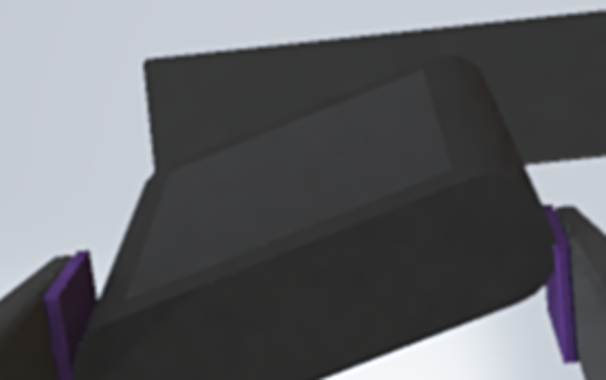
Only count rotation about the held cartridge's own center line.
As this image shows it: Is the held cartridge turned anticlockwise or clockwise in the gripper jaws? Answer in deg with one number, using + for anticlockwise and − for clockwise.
16
